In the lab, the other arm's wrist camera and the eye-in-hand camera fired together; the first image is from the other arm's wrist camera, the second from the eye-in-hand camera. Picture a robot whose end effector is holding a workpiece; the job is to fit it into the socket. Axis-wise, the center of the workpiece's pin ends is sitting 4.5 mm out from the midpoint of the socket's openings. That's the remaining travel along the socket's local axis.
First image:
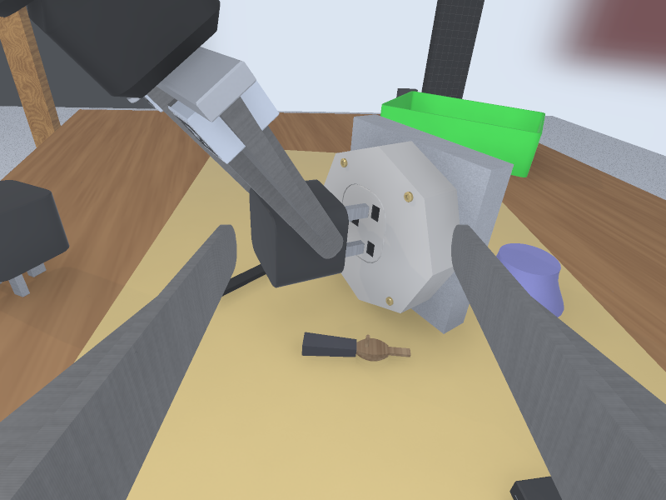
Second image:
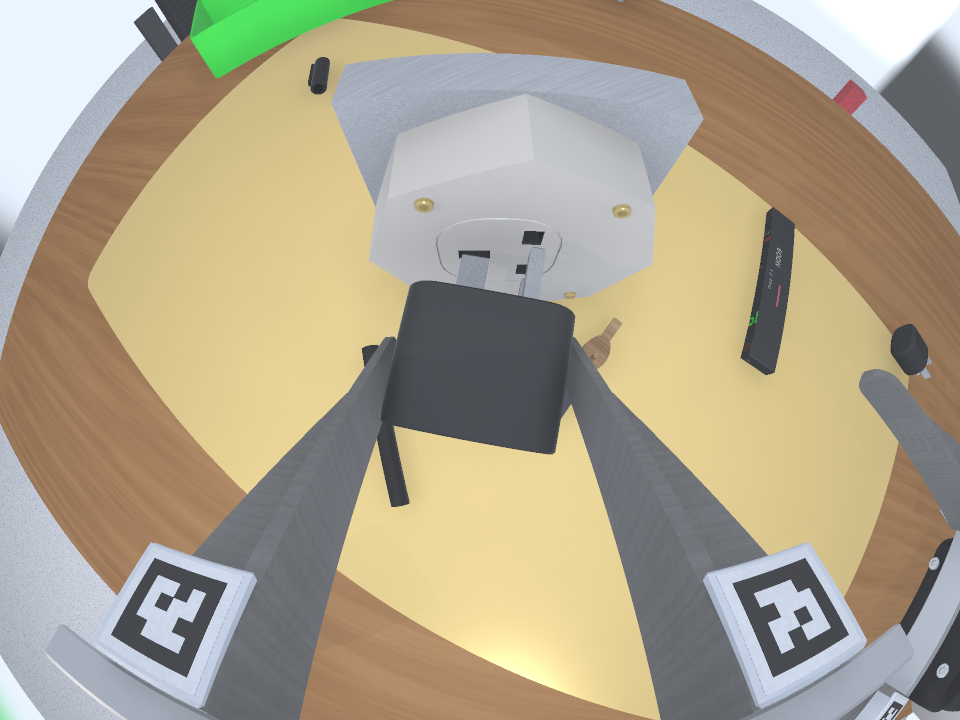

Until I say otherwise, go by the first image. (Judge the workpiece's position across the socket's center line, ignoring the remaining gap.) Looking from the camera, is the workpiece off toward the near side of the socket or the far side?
Near side

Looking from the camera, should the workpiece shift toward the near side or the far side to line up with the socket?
Far side

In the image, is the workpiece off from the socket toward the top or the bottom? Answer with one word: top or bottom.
top

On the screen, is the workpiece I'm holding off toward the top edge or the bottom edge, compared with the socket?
top

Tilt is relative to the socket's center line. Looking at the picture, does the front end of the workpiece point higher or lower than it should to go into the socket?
lower

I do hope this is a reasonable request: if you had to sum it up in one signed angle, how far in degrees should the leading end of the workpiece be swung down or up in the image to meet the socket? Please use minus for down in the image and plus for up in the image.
+6°

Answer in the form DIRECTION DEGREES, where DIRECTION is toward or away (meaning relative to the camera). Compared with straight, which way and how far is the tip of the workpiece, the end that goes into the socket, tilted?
toward 9
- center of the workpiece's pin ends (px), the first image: [356, 220]
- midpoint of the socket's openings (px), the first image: [361, 224]
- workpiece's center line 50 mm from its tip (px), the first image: [266, 235]
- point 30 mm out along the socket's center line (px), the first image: [316, 237]
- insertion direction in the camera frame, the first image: [0.79, -0.26, 0.55]
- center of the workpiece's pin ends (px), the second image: [500, 262]
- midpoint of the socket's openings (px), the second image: [498, 254]
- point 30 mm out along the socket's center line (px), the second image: [499, 347]
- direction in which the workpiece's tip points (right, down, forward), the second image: [0.18, -0.97, 0.18]
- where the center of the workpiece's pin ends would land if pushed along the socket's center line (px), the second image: [500, 249]
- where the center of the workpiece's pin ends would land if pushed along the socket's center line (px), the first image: [362, 218]

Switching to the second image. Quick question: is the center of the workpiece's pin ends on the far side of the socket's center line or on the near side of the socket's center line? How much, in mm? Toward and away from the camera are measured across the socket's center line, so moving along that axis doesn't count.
near side, 3 mm

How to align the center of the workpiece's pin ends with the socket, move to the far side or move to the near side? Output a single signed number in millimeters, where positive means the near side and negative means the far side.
-3
